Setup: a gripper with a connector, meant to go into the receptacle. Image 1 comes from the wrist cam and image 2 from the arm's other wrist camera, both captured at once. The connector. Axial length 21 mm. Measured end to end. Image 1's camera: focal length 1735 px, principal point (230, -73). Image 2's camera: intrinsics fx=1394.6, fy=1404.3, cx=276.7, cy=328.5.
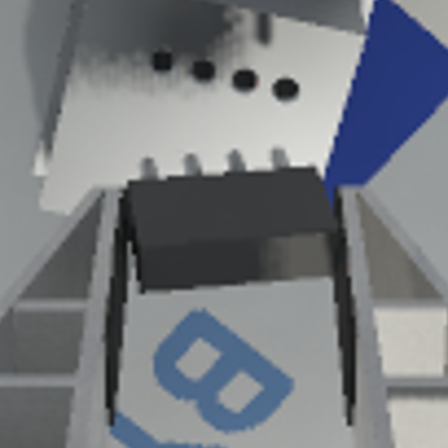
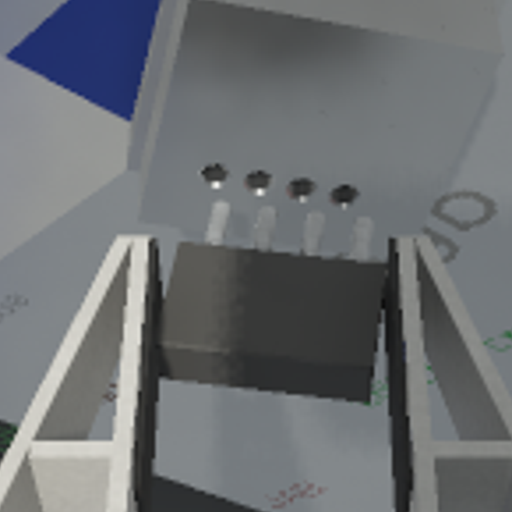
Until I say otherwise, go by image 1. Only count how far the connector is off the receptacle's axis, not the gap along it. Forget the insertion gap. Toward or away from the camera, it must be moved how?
Toward the camera

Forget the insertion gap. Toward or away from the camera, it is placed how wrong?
Too far away from the camera

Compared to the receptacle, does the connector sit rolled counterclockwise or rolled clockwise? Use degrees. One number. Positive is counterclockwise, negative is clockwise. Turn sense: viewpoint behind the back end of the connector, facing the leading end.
+14

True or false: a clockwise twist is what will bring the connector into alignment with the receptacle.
True

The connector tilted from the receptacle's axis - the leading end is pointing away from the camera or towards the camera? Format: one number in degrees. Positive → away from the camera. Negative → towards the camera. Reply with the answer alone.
+1

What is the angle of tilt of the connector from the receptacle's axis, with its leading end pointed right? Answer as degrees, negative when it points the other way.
-9

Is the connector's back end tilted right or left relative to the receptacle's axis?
Right
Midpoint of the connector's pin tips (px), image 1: (212, 159)
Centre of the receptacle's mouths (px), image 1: (224, 76)
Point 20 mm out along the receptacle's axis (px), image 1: (220, 166)
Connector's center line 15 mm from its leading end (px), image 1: (231, 230)
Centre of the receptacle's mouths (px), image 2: (280, 186)
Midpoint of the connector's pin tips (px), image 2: (292, 215)
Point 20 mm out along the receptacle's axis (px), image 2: (283, 323)
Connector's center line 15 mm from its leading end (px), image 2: (272, 325)
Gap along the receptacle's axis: 9.8 mm
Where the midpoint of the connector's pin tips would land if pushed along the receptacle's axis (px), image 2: (290, 150)
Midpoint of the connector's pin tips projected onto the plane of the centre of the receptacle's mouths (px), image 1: (214, 116)

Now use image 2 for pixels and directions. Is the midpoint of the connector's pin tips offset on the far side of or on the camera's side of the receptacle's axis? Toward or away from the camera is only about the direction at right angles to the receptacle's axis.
Camera's side

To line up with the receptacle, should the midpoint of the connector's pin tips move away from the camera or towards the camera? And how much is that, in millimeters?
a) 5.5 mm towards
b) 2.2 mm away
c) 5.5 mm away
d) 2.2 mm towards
c
